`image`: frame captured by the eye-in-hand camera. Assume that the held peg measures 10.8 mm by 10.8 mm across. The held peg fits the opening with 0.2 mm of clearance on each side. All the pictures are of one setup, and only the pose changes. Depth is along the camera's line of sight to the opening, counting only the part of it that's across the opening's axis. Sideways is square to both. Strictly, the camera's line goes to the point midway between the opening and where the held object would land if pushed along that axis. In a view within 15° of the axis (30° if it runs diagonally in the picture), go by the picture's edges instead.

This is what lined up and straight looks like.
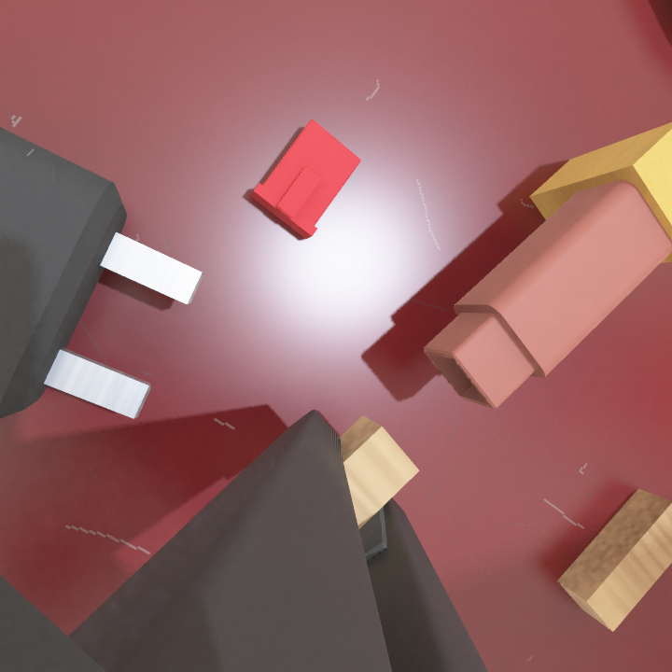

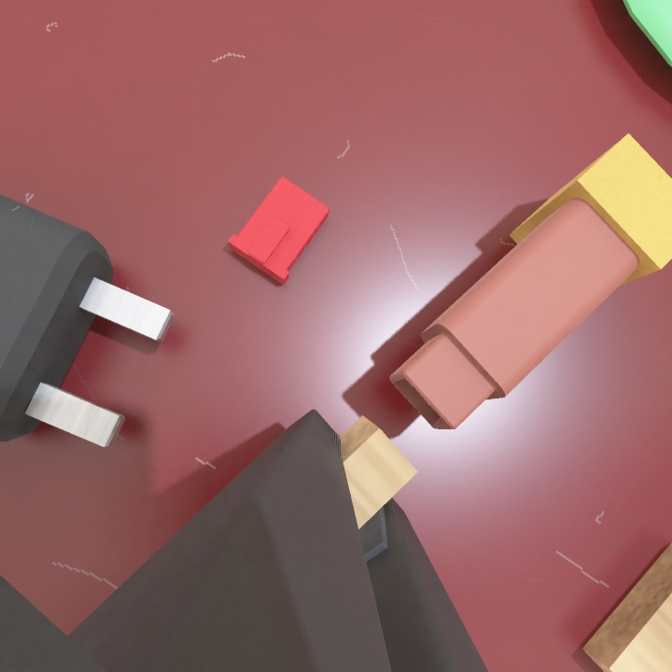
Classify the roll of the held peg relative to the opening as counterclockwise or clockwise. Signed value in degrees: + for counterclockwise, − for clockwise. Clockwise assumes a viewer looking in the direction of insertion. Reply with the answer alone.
-14
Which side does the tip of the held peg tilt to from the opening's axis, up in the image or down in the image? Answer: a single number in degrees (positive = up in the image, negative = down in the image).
0
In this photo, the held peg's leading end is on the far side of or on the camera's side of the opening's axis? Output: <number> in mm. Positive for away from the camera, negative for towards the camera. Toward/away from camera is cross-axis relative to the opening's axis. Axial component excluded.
0.0
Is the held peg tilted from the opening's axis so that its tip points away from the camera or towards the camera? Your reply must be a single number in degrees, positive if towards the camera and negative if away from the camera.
+3
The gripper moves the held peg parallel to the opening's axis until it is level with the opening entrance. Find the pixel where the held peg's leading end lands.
[424, 408]
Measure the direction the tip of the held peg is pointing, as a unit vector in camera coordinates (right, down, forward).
[0.73, -0.67, 0.12]

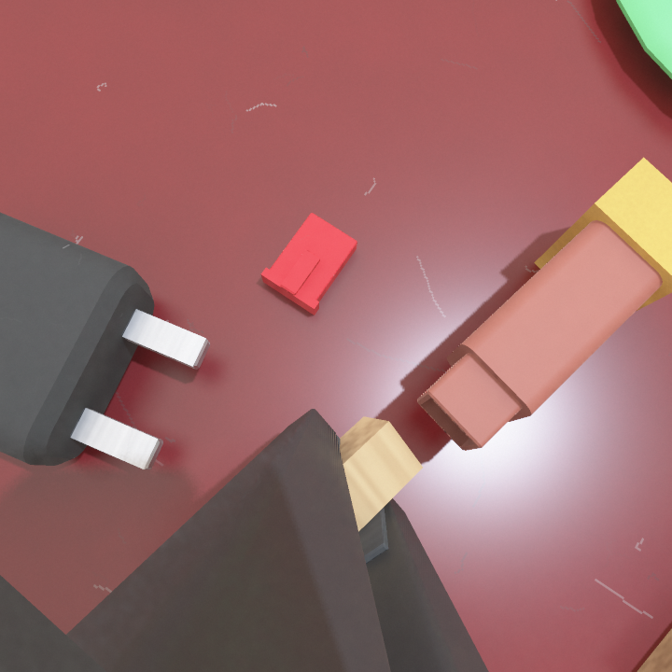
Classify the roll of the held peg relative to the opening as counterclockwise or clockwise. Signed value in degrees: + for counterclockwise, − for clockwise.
-20
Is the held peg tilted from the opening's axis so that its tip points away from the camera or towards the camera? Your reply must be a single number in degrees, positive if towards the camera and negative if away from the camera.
-9
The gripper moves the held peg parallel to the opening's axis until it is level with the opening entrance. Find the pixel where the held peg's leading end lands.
[430, 405]
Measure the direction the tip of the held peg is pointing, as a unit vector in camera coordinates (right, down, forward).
[0.73, -0.61, 0.32]

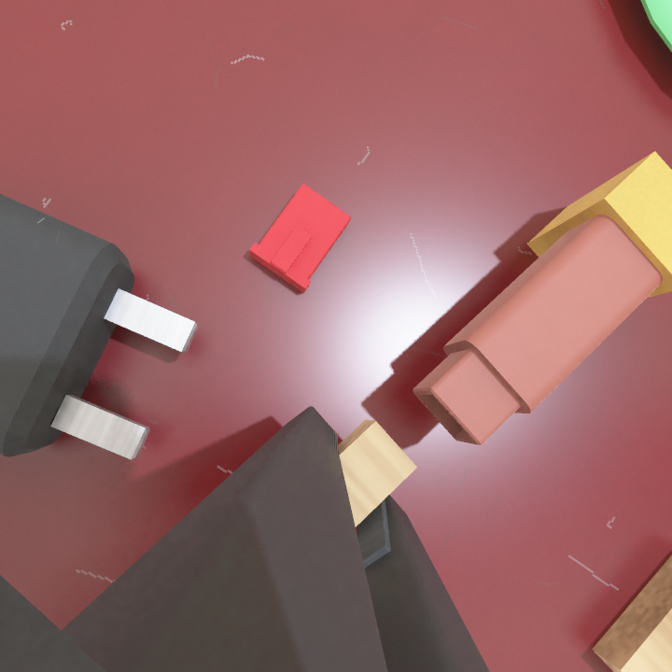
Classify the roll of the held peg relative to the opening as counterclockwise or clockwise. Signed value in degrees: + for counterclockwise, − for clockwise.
0
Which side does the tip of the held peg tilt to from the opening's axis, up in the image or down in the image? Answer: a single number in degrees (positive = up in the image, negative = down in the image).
0
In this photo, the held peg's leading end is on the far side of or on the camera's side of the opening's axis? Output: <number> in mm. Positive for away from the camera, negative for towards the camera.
-1.9
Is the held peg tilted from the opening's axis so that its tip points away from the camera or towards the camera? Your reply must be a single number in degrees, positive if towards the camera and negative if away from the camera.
0
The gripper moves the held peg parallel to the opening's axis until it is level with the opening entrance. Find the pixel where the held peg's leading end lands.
[432, 402]
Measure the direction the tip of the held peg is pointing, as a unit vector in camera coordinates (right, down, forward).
[0.74, -0.66, 0.16]

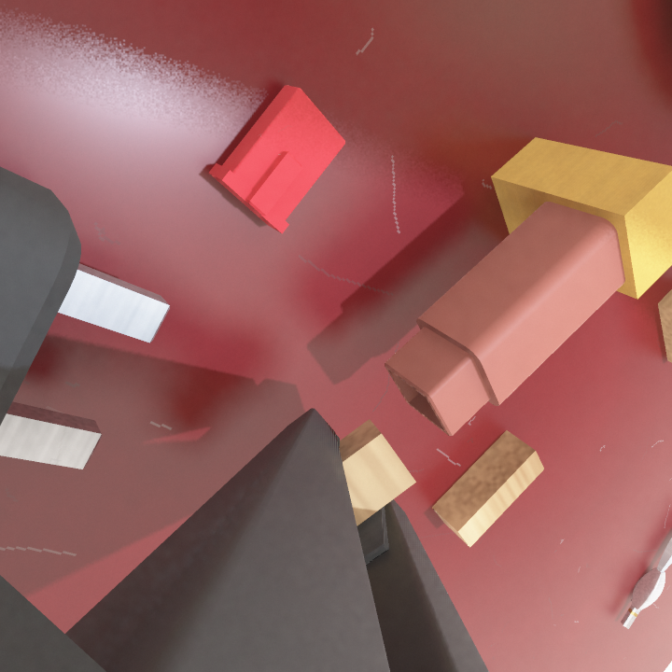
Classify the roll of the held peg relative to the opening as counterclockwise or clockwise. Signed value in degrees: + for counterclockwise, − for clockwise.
+31
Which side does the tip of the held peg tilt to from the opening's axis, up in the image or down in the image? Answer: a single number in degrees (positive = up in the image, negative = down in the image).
-7
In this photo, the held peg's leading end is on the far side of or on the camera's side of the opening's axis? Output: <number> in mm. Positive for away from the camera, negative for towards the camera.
-2.6
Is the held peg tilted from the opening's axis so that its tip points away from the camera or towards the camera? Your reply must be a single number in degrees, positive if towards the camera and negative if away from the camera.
+5
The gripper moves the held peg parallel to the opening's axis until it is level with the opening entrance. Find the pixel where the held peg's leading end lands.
[431, 411]
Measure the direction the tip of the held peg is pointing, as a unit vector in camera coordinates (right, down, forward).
[0.81, -0.58, 0.06]
